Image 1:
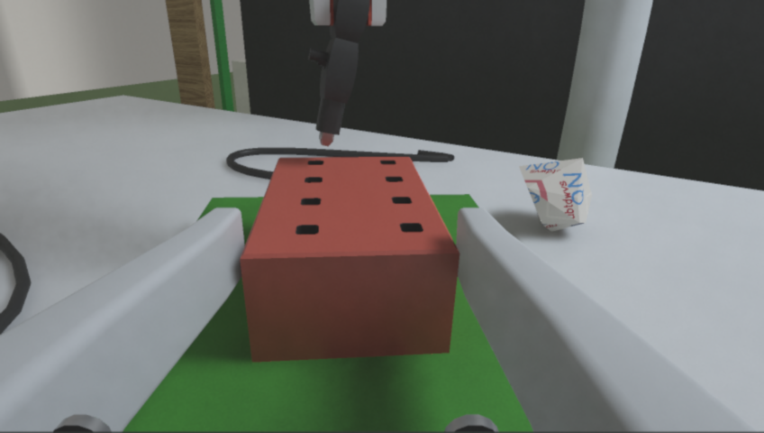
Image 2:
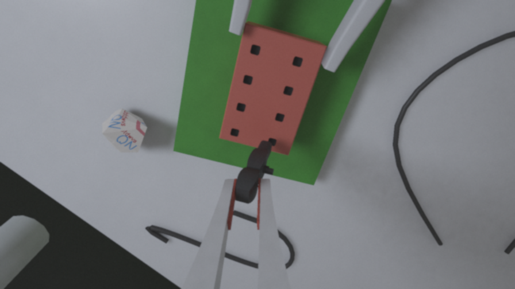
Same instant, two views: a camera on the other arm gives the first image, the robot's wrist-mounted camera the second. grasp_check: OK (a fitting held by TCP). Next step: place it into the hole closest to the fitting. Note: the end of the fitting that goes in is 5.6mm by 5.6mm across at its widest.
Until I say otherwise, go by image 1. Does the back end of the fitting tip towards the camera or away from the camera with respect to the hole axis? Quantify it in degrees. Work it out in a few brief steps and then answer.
If it were straight, the fitting would be seen about 75° from end-on
It's seen about 84° from end-on
Its back end leans 84 - 75 = 9° away from the camera, so its tip points towards the camera
So: 9 degrees away
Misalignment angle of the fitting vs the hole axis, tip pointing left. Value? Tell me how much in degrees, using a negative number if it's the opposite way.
+12
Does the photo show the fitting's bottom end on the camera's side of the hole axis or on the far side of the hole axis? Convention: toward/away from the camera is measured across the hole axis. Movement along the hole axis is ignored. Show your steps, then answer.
Image 1: tip at [324, 145], hole at [315, 162]
Image 2: tip at [267, 143], hole at [272, 142]
Let g be the gap along the axis, d the offset away from image 1's camera, and s the offset to the right in image 1
s ≈ 4.0 mm
In image 1 it looks 7.0 mm out along the axis: 0.95 g + 0.3 d = 7.0
In image 2 it looks 0.9 mm out along the axis: 0.42 g + 0.87 d - 0.24 s = 0.9
Solving: g = 7.9 mm, d = -1.7 mm
So: Camera's side
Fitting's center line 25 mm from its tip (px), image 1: [336, 84]
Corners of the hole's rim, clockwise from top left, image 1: [308, 160], [323, 160], [323, 164], [307, 165]
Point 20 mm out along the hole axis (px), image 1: [313, 115]
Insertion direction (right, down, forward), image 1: [-0.02, 0.91, 0.41]
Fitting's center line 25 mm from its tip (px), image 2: [259, 160]
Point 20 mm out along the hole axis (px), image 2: [272, 153]
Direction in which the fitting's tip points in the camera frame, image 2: [0.27, -0.50, 0.82]
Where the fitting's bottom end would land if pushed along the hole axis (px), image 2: [267, 139]
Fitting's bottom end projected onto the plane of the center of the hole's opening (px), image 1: [325, 163]
